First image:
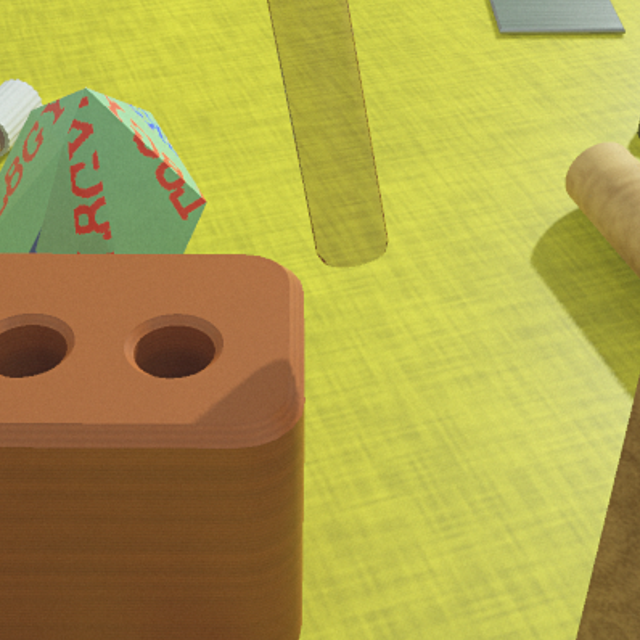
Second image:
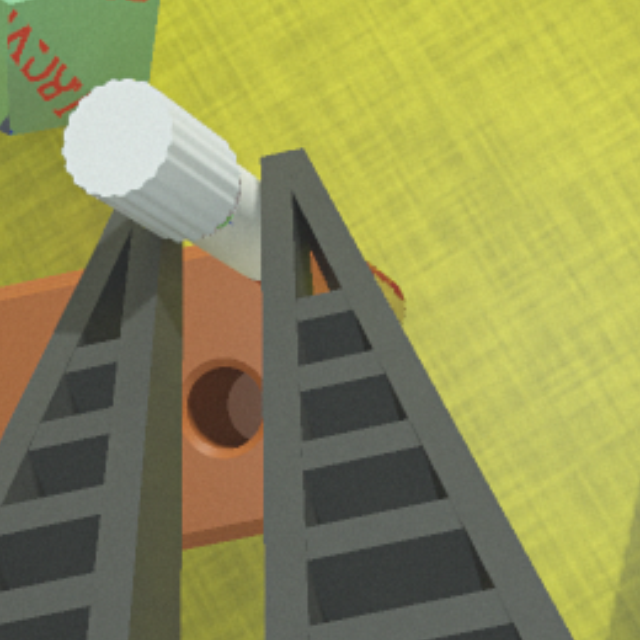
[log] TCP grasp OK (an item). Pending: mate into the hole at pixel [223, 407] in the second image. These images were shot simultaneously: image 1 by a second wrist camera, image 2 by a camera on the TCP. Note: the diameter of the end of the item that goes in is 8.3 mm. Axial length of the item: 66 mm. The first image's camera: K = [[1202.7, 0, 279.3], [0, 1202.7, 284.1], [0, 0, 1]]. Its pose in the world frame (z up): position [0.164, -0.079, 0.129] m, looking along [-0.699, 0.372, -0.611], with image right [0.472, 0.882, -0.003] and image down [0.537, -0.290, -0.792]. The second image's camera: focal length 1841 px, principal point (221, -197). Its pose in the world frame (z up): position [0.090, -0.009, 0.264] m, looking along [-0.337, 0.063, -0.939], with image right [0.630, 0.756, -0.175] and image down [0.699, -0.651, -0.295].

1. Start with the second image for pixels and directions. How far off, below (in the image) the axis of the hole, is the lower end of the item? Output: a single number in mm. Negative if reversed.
-10.5
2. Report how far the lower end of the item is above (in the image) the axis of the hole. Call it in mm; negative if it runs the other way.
10.5
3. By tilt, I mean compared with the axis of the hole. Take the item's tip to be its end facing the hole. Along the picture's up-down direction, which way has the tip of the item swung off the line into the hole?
Downward
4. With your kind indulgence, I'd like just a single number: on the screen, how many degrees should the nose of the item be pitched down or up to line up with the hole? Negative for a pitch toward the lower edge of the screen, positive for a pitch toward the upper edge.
+11°
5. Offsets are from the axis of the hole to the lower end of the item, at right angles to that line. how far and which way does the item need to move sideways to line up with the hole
18.6 mm left
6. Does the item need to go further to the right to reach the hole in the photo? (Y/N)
N
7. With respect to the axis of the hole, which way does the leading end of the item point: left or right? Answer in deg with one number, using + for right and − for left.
13
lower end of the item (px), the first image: (353, 253)
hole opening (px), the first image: (173, 345)
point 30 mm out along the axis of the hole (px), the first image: (156, 111)
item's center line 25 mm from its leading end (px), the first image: (314, 37)
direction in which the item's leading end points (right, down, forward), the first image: [0.19, 0.89, 0.41]
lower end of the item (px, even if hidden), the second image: (373, 311)
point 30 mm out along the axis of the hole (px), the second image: (172, 412)
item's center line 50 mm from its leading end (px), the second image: (194, 189)
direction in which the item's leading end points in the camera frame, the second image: [0.39, 0.44, 0.81]
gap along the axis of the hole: 8.0 mm
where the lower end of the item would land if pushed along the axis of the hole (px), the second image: (380, 313)
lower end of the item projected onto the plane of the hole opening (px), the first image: (351, 308)
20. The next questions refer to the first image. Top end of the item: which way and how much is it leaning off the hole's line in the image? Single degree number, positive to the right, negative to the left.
-11°
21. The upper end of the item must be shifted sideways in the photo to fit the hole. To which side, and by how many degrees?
Right, 11°
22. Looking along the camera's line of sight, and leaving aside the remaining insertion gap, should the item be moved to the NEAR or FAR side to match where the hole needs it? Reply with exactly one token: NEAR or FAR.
NEAR
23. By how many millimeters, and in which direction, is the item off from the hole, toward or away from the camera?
6.2 mm away from the camera
